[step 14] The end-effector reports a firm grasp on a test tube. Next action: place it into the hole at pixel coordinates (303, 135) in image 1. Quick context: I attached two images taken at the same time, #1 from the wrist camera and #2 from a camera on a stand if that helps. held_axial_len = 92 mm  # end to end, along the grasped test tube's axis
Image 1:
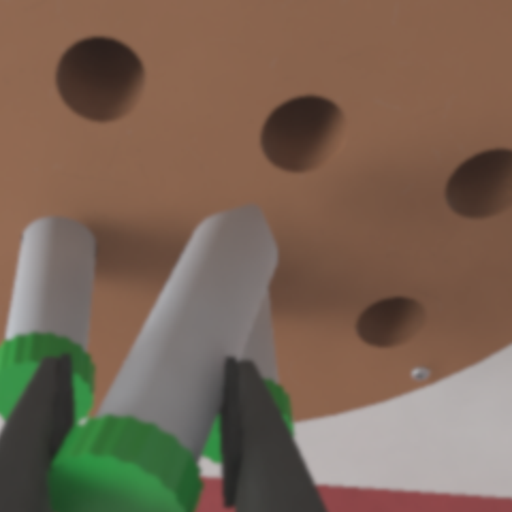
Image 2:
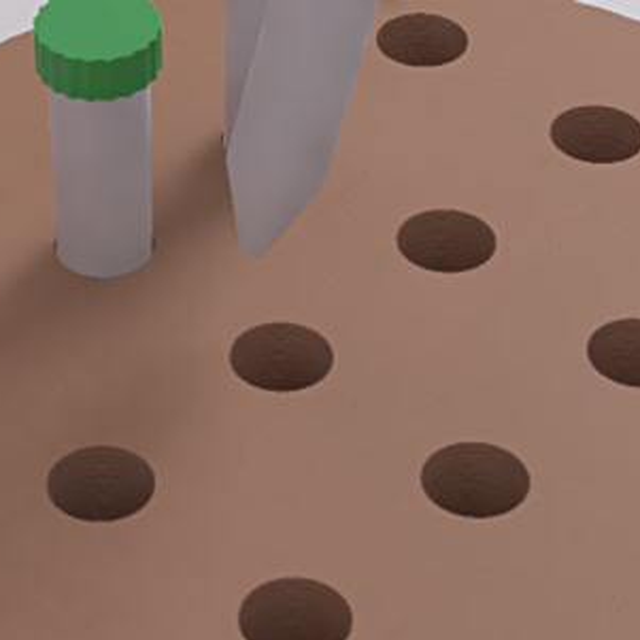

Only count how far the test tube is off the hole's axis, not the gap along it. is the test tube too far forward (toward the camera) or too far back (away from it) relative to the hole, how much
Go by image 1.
too far back, 9.1 mm
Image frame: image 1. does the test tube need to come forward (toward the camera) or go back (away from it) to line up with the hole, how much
forward, 9.1 mm
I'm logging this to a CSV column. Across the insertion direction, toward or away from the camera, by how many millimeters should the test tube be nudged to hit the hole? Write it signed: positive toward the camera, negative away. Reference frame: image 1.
9.1
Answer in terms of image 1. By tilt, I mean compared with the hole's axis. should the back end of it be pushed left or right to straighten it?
right
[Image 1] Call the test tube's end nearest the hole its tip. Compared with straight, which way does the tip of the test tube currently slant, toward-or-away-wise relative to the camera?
Away from the camera
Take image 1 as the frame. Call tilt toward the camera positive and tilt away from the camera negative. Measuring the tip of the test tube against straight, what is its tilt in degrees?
-10°
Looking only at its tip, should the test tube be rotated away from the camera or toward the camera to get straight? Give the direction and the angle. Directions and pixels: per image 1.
Toward the camera, 10°
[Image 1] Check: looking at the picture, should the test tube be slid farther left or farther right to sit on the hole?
Farther right
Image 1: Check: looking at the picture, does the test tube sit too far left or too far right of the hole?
Too far left
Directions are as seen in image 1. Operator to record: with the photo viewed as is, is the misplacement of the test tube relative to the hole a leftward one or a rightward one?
Leftward
